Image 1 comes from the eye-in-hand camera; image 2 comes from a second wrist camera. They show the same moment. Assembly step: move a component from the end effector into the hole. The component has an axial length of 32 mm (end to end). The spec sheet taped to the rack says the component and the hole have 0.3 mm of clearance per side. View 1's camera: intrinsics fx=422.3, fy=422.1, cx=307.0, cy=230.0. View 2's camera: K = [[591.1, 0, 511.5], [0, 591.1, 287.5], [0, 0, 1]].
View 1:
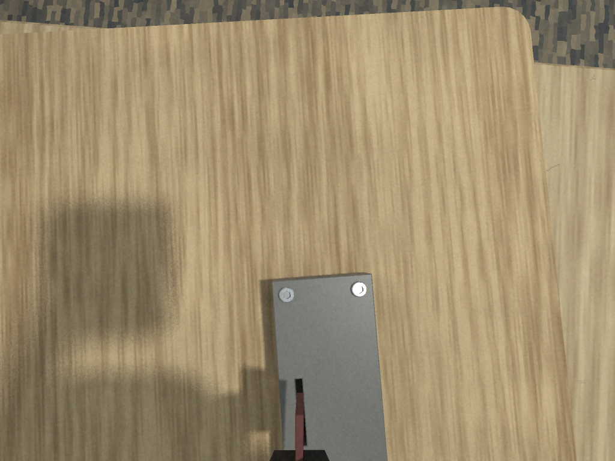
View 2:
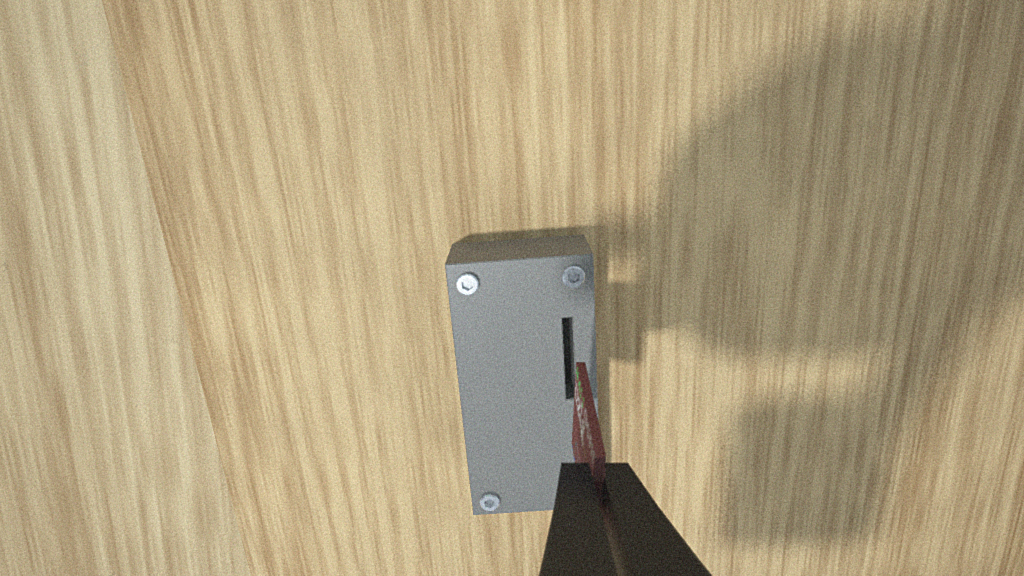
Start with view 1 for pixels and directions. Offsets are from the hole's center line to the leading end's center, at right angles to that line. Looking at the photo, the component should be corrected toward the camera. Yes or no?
No
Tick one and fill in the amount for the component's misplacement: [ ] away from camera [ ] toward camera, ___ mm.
Toward camera, 1 mm
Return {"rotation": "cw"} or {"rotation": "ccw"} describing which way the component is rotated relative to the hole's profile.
{"rotation": "cw"}
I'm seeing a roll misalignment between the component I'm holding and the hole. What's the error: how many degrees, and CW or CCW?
4° CW
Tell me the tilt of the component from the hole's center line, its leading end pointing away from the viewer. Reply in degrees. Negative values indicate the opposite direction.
7
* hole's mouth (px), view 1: (300, 412)
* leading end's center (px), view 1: (300, 431)
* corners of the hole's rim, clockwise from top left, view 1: (294, 379), (302, 378), (306, 446), (299, 446)
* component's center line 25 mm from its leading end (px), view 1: (299, 456)
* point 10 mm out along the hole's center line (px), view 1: (300, 422)
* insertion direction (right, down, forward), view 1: [-0.02, 0.07, 1.00]
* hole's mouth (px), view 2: (569, 359)
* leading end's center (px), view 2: (578, 403)
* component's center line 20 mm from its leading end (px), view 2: (588, 461)
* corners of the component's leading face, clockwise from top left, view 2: (576, 361), (585, 361), (579, 442), (571, 442)
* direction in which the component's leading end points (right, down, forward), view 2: [-0.01, -0.44, 0.90]
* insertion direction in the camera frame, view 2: [0.00, -0.32, 0.95]
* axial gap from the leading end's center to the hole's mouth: 21 mm
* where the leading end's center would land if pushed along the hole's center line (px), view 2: (569, 364)
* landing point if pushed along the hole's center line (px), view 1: (300, 408)
